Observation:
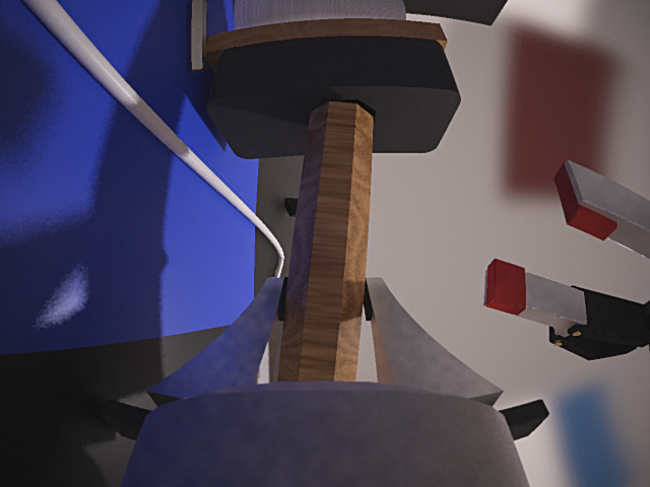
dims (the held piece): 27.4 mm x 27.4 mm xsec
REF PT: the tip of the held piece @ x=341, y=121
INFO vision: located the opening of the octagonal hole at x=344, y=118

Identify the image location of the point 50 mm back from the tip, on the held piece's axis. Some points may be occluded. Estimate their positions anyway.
x=331, y=226
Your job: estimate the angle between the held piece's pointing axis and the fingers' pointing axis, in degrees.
48.8°
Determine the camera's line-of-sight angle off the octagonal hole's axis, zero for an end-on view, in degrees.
53.0°
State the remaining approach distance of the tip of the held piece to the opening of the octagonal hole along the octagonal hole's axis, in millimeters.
3.0 mm
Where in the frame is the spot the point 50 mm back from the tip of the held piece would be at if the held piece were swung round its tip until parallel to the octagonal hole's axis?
x=346, y=226
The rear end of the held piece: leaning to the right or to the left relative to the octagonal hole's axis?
Left
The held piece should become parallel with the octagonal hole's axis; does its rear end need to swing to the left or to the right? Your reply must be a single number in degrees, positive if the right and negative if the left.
6.5
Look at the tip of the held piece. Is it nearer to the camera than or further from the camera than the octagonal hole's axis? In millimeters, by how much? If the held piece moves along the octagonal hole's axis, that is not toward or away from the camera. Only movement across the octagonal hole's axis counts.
Nearer, 2.2 mm
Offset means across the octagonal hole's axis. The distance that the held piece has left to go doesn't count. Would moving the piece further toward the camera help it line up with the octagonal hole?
No
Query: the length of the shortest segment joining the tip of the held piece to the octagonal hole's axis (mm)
2.7 mm
